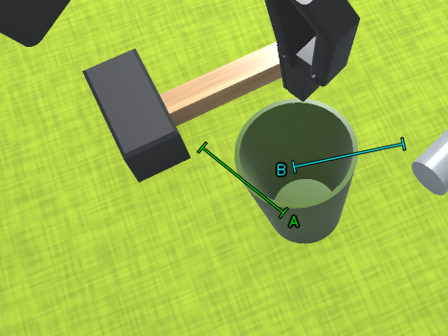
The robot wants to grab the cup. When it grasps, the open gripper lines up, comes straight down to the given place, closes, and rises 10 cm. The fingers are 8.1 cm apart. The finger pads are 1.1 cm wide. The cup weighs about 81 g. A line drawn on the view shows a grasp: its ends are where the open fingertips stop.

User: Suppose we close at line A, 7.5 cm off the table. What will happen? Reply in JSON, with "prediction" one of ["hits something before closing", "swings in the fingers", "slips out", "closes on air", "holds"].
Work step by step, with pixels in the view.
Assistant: Open fingertips: (202, 147) and (283, 212)
Way in: a finger hits the cup at (276, 200).
Answer: {"prediction": "hits something before closing"}
